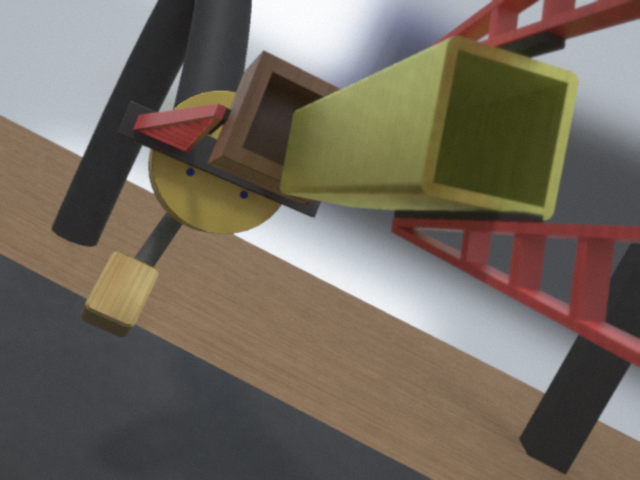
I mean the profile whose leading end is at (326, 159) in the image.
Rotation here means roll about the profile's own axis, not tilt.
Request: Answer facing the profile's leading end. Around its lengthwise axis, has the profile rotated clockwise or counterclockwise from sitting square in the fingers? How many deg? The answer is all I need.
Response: counterclockwise, 3°
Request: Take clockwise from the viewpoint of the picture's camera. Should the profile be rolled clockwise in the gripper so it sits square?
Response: no
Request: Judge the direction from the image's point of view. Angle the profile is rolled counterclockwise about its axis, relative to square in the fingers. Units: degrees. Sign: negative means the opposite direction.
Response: -3
